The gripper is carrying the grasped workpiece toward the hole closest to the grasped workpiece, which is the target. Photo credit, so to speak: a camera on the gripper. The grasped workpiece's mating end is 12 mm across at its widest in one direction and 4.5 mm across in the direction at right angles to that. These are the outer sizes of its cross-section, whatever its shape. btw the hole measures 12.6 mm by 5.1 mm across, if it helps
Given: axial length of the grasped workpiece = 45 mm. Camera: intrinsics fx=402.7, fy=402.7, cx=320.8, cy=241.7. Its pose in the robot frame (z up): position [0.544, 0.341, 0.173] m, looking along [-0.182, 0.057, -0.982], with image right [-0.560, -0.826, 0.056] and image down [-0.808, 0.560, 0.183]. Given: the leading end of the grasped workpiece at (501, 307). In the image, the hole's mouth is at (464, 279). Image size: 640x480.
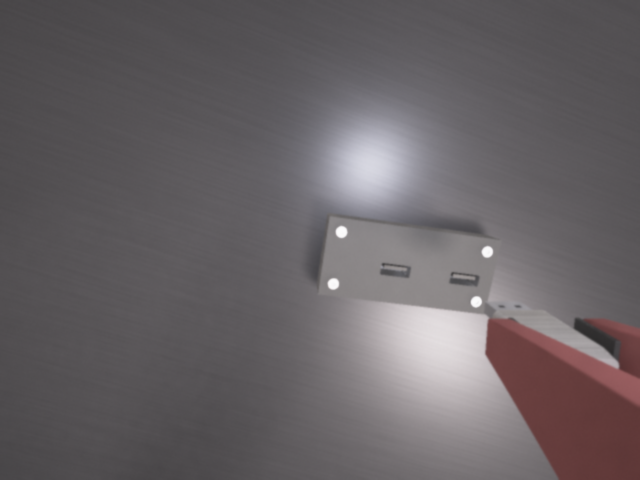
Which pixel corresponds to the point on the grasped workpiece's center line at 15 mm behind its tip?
(523, 323)

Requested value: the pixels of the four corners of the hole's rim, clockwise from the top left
(451, 271), (480, 275), (477, 287), (448, 283)

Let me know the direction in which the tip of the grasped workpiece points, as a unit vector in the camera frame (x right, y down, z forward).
[0.00, -0.17, 0.98]

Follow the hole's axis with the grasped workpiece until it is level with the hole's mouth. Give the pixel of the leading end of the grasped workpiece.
(463, 281)

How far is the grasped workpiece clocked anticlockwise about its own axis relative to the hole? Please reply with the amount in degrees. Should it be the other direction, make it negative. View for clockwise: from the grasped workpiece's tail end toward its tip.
8

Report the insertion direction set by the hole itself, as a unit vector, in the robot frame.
[0.00, 0.00, -1.00]

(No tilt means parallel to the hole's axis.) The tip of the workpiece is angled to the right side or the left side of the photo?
It is angled to the right side.

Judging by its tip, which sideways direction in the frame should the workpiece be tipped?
Left

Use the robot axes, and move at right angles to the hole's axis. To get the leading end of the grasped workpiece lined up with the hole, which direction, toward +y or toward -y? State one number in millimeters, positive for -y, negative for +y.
0.7

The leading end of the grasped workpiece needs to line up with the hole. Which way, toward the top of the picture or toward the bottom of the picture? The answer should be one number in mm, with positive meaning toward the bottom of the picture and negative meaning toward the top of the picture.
-0.6

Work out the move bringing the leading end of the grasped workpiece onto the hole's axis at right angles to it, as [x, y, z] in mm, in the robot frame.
[0.3, -0.7, 0.0]

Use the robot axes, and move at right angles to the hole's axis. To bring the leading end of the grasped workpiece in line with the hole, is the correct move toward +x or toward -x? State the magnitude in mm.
+x, 0.3 mm

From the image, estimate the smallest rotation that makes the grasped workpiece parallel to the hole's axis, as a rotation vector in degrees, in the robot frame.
[2, -2, 0]
